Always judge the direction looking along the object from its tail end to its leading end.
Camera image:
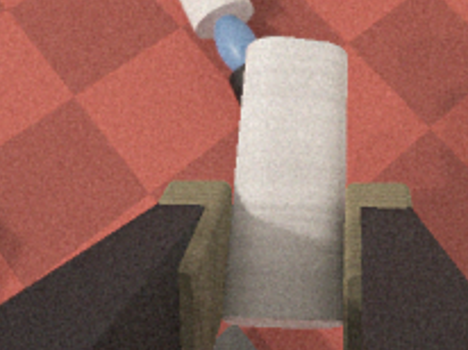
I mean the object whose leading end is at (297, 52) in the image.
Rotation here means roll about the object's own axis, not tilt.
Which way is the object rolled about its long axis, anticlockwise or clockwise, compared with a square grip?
clockwise
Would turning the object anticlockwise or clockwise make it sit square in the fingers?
anticlockwise
